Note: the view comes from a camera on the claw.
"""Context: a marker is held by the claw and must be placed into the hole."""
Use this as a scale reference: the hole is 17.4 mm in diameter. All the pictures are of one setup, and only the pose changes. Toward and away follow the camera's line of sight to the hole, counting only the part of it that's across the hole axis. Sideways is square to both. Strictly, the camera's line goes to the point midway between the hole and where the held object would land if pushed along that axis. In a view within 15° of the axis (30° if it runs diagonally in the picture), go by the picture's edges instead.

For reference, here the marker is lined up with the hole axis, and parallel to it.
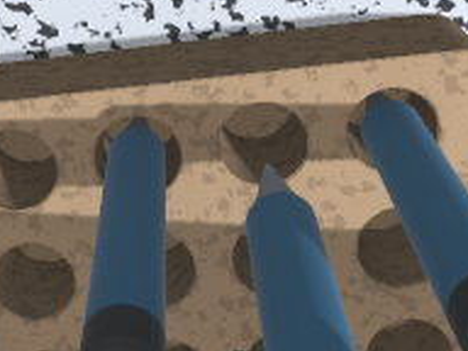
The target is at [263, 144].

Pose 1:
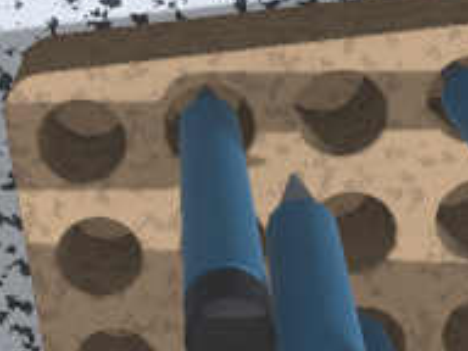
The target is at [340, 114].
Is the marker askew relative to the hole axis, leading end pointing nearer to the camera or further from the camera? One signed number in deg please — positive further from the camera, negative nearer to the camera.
2
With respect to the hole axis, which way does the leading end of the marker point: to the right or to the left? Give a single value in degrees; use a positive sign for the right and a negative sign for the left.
2
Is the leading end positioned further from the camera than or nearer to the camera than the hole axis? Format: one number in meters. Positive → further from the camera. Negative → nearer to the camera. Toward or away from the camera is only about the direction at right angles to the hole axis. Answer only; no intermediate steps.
0.006
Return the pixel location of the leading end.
[293, 175]
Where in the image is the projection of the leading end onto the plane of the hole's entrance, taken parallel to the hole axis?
[289, 160]
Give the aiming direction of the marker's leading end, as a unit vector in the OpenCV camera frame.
[0.13, -0.25, 0.96]

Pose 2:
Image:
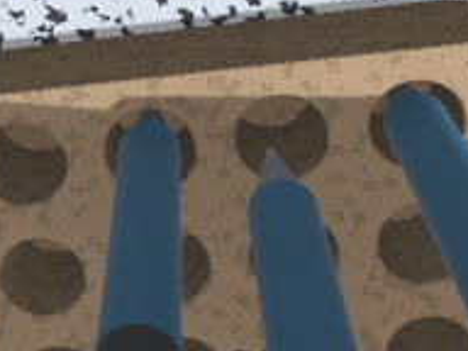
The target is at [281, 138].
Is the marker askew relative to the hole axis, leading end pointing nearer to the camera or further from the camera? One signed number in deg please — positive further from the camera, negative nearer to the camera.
0
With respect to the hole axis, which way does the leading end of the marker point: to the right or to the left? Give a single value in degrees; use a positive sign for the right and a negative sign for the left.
0
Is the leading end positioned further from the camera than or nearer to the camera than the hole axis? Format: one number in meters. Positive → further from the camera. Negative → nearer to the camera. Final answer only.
0.000
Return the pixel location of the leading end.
[270, 149]
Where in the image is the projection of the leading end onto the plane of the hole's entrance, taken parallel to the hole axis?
[268, 143]
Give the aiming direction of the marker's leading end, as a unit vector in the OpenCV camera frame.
[0.08, -0.31, 0.95]

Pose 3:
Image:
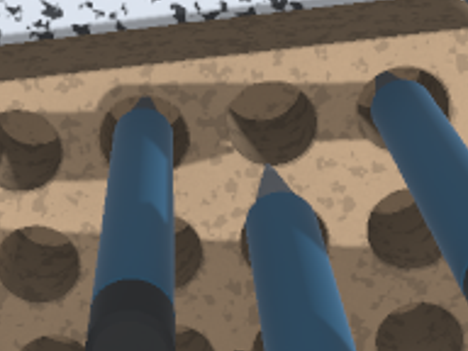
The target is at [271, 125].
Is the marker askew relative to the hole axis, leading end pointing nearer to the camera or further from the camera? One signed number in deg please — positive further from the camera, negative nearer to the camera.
0
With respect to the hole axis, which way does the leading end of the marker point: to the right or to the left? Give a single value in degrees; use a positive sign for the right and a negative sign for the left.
0
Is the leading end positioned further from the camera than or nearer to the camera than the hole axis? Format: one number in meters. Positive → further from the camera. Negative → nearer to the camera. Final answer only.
0.004
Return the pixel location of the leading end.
[267, 166]
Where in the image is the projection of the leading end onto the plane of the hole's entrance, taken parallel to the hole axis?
[263, 148]
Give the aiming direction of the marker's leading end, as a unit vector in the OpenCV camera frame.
[0.07, -0.27, 0.96]
